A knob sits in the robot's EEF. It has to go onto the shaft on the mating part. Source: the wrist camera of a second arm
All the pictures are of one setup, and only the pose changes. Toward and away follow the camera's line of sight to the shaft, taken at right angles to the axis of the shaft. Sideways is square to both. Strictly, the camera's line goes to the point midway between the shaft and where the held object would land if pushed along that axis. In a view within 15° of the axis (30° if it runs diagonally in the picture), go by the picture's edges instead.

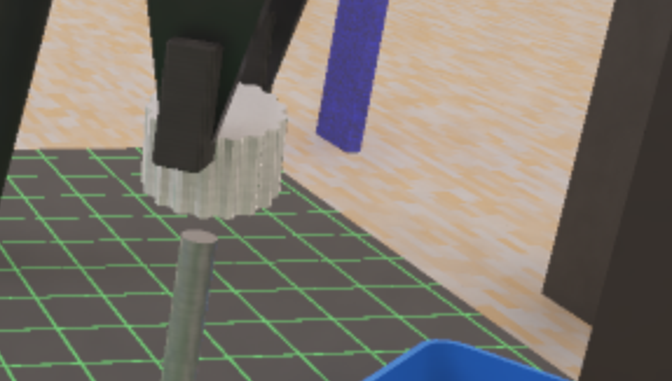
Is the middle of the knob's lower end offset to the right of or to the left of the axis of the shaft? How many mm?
Right, 0.4 mm
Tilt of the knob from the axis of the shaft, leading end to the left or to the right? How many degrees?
Right, 2.7 deg
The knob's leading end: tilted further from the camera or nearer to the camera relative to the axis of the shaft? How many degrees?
Further, 11.2 deg
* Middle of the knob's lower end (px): (209, 184)
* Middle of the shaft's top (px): (199, 236)

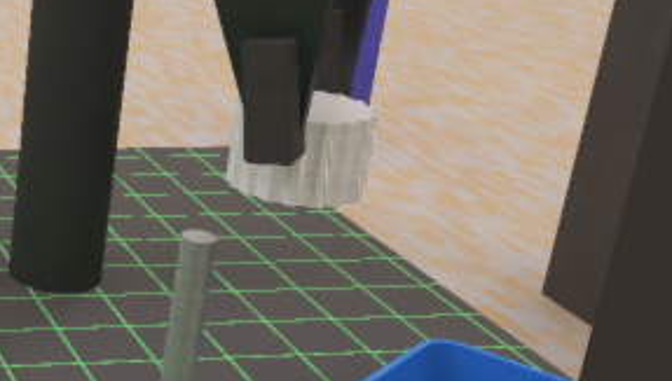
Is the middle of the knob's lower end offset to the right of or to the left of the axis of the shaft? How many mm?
Right, 15.8 mm
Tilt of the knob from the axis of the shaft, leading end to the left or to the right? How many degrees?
Right, 0.7 deg
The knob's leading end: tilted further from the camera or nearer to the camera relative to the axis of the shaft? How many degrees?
Nearer, 0.6 deg
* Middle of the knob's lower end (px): (293, 185)
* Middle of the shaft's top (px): (199, 236)

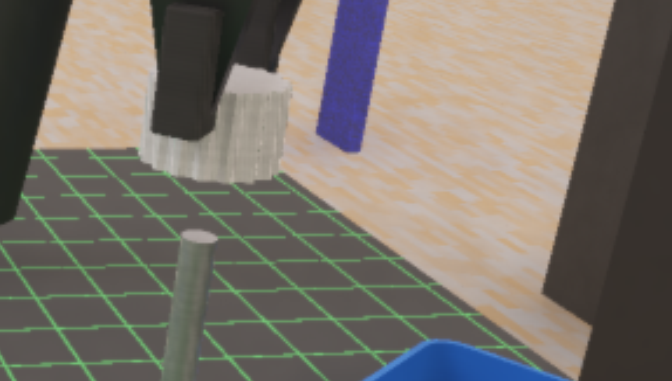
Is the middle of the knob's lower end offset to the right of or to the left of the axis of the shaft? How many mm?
Left, 0.4 mm
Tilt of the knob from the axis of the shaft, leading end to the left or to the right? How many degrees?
Right, 0.2 deg
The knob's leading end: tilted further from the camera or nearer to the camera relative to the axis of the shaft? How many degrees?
Nearer, 1.6 deg
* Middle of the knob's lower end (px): (208, 162)
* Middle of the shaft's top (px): (199, 236)

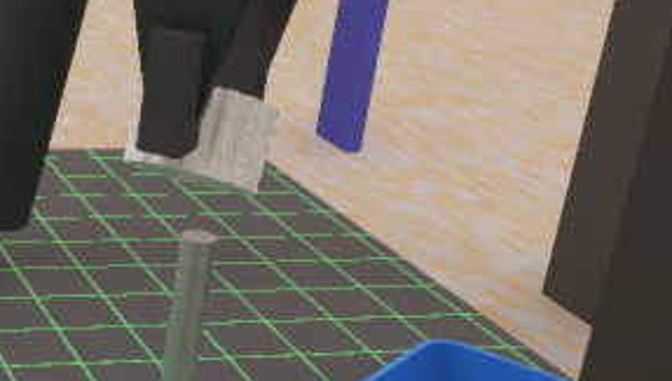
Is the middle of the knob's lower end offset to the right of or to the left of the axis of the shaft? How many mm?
Left, 3.6 mm
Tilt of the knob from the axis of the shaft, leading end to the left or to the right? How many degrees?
Left, 7.3 deg
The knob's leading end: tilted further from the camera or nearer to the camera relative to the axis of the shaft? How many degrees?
Nearer, 23.4 deg
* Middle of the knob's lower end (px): (188, 177)
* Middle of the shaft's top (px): (199, 236)

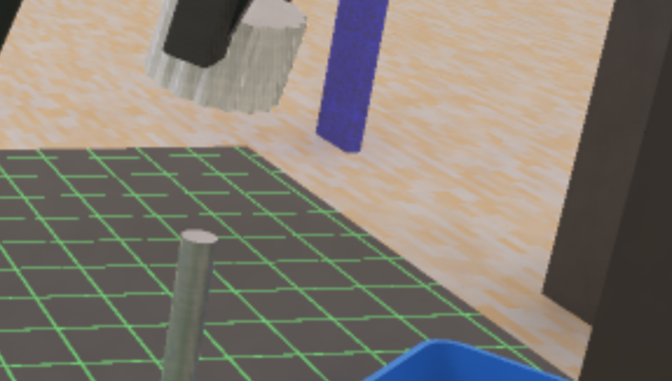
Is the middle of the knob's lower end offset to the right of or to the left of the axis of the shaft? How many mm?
Left, 2.0 mm
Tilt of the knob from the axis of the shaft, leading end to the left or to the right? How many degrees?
Left, 9.4 deg
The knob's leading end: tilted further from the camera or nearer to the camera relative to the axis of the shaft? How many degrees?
Further, 5.6 deg
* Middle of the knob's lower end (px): (210, 83)
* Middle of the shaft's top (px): (199, 236)

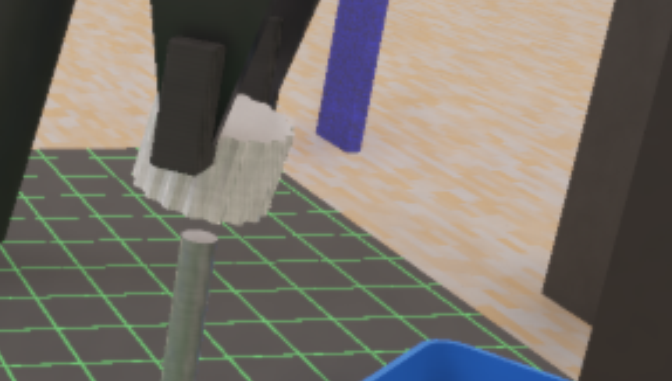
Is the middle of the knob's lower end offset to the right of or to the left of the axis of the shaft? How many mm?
Left, 1.2 mm
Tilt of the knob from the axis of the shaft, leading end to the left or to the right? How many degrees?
Left, 8.6 deg
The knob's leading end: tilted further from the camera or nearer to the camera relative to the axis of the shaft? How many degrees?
Further, 4.2 deg
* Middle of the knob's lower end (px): (199, 191)
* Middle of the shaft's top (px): (199, 236)

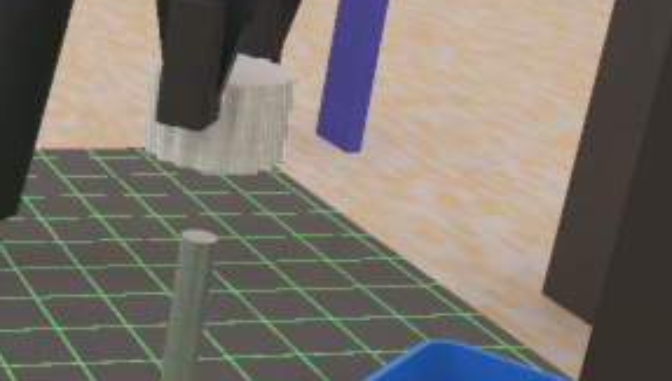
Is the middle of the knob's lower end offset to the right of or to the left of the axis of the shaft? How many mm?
0.0 mm
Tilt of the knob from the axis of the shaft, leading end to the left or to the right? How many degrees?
0.0 deg
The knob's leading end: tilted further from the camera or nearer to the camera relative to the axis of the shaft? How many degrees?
0.0 deg
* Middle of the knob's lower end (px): (211, 151)
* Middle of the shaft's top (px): (199, 236)

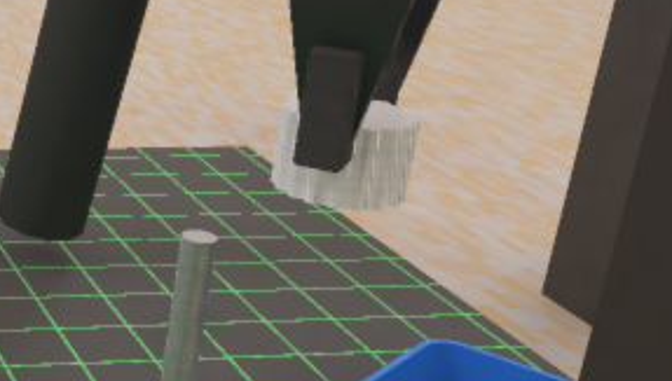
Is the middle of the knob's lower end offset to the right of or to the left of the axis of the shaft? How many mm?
Right, 24.1 mm
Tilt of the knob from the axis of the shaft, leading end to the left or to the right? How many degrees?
0.0 deg
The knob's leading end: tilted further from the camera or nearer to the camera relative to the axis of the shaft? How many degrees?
0.0 deg
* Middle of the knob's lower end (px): (336, 188)
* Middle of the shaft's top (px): (199, 236)
